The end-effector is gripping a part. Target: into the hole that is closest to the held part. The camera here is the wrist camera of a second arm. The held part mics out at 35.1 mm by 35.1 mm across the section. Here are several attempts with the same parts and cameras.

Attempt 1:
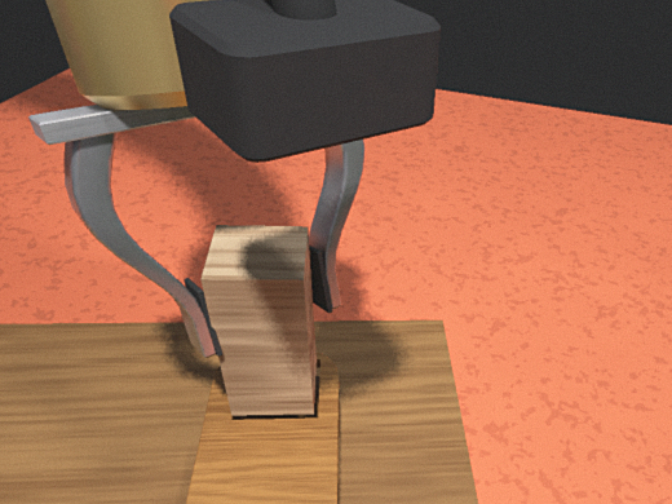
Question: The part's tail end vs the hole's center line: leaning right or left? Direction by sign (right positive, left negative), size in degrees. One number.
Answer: 0.1
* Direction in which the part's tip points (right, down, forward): [-0.07, 0.71, 0.70]

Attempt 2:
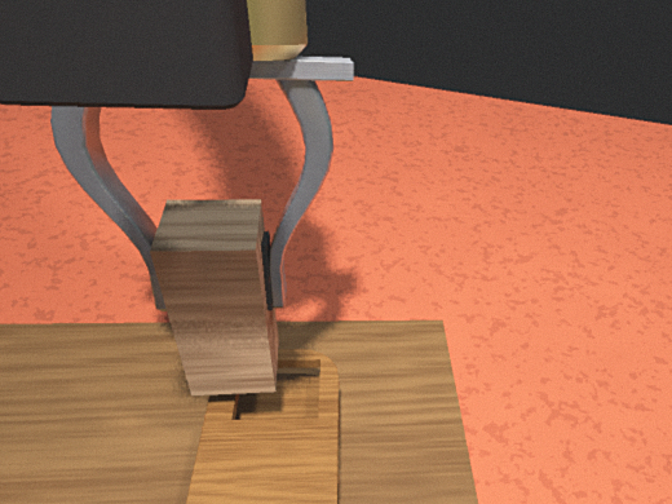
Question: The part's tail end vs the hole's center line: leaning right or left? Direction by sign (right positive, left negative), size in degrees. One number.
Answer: 0.0
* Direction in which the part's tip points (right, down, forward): [-0.07, 0.71, 0.70]

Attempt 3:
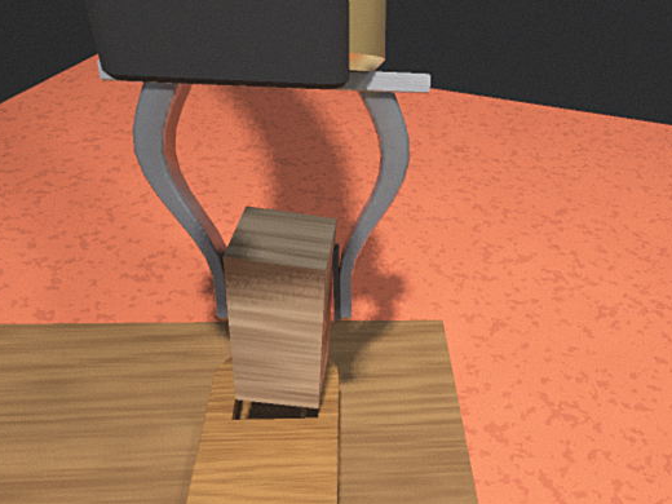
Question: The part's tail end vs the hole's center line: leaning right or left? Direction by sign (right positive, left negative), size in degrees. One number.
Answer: 4.6
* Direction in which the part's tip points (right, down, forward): [-0.15, 0.71, 0.69]

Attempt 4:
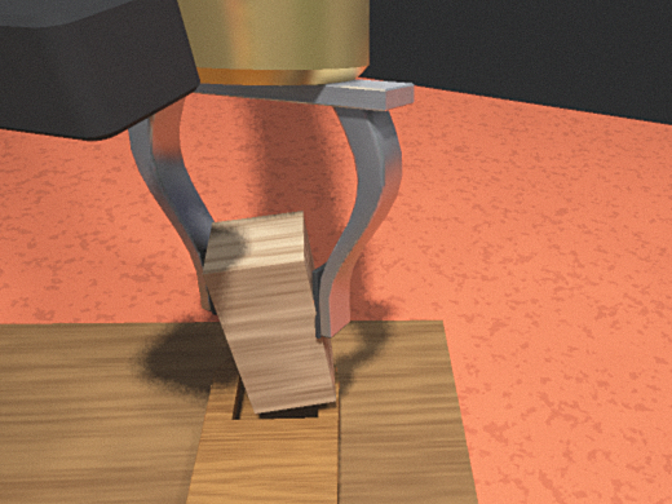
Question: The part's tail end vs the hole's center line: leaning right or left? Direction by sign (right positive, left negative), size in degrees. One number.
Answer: -7.1
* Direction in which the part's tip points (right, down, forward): [0.06, 0.72, 0.70]

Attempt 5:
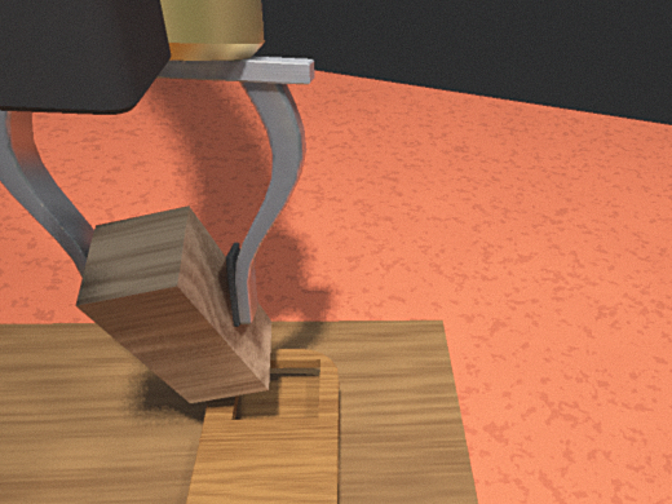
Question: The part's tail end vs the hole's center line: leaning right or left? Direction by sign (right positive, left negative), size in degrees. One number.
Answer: -18.4
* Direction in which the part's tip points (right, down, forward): [0.18, 0.48, 0.86]

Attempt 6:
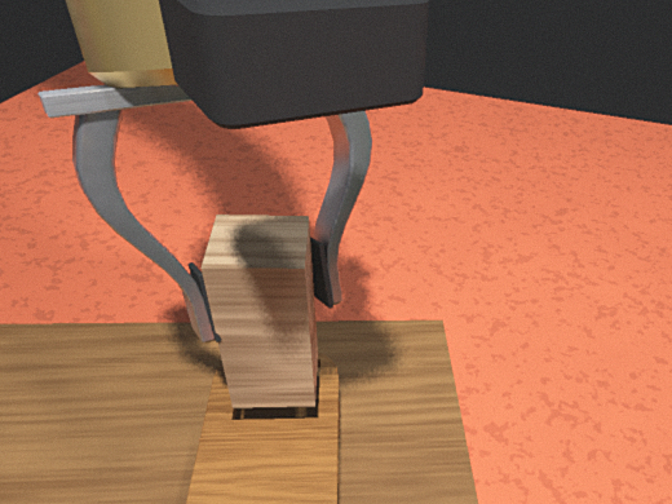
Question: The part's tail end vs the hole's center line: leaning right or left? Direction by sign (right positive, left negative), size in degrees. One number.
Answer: 0.0
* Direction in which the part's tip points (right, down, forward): [-0.07, 0.71, 0.70]

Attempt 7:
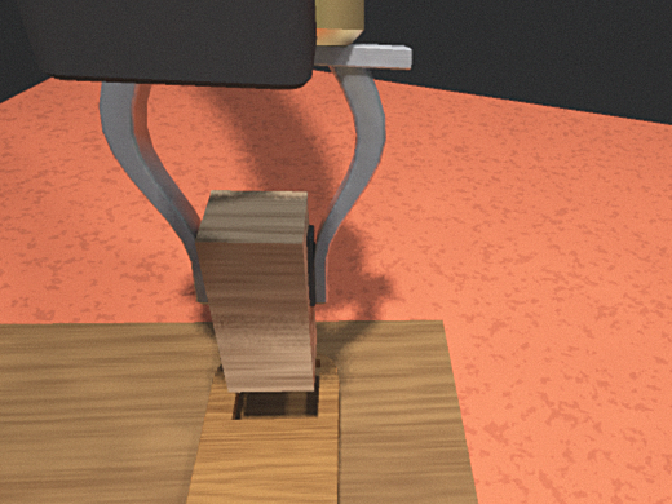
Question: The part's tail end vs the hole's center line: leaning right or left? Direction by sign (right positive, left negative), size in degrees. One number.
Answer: 0.0
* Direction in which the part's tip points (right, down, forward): [-0.07, 0.71, 0.70]

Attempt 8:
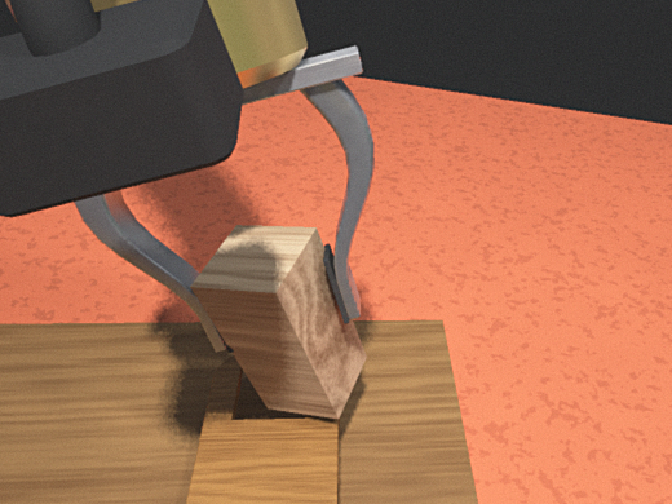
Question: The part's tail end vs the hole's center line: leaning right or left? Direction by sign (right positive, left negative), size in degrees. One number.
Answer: -15.5
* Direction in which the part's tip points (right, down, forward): [0.19, 0.64, 0.74]
